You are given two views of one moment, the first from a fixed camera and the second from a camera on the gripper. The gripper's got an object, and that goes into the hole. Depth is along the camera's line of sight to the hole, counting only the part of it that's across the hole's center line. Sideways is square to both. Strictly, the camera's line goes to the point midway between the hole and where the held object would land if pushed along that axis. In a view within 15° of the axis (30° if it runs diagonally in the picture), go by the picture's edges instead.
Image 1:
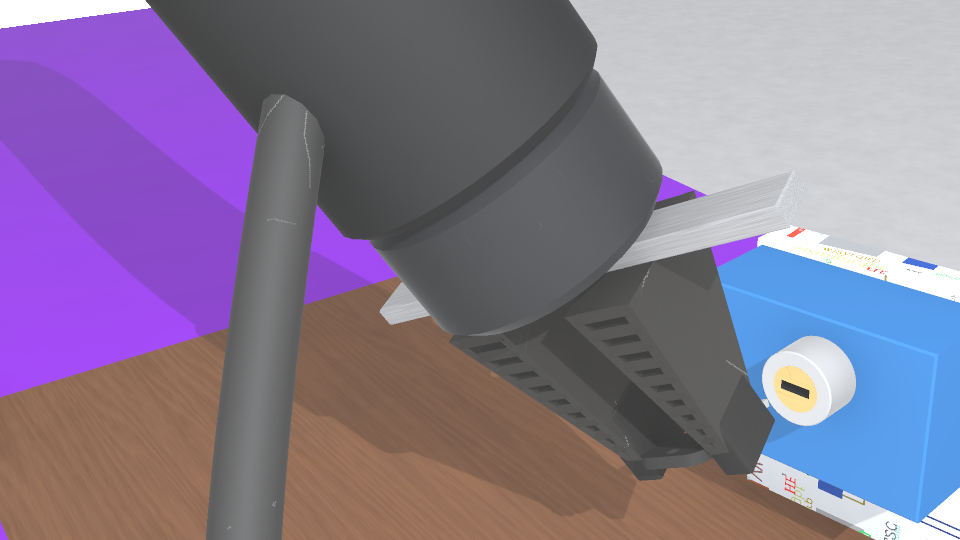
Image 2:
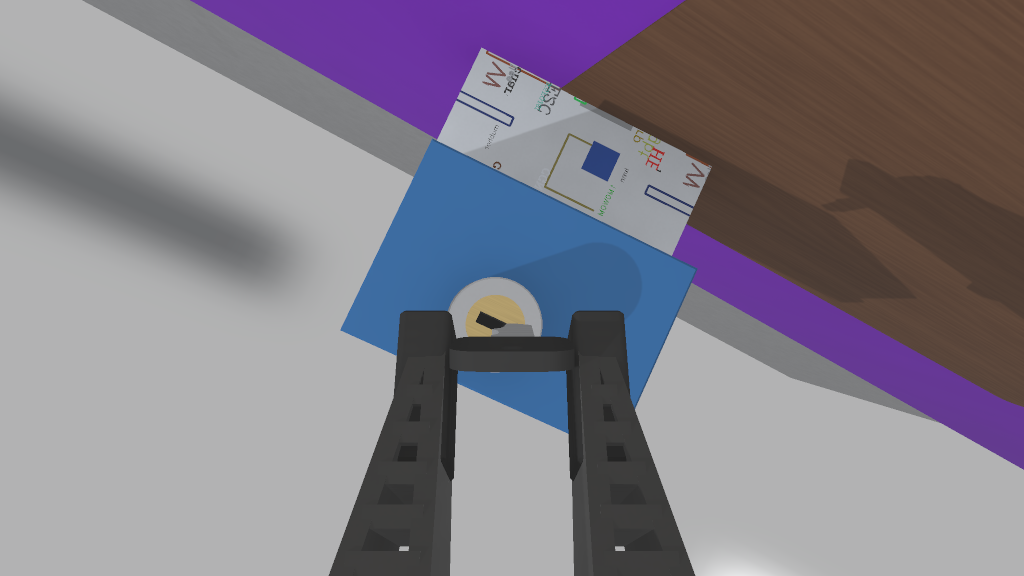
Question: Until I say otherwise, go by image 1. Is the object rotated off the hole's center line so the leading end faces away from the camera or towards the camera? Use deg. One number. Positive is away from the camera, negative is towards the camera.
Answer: 7.4
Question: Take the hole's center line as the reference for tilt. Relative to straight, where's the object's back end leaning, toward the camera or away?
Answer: It's leaning toward the camera.
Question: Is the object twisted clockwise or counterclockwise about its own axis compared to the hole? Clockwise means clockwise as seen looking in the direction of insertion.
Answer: counterclockwise
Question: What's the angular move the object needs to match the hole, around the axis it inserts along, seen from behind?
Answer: 25.3 degrees clockwise
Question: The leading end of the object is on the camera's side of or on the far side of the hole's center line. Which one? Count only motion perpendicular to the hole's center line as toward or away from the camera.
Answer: far side
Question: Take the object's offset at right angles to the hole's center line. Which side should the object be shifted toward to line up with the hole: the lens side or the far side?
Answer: the lens side
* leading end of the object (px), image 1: (764, 402)
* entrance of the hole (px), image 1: (795, 389)
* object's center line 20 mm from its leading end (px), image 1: (727, 425)
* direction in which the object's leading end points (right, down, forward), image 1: [0.69, -0.23, 0.69]
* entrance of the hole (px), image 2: (495, 324)
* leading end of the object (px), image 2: (512, 328)
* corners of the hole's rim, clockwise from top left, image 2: (480, 311), (515, 327), (510, 338), (475, 322)
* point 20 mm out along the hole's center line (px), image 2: (503, 328)
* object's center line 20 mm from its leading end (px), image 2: (512, 338)
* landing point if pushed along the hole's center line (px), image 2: (506, 326)
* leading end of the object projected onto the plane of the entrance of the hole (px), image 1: (786, 388)
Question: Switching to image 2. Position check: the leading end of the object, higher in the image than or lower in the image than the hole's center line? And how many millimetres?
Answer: 0 mm
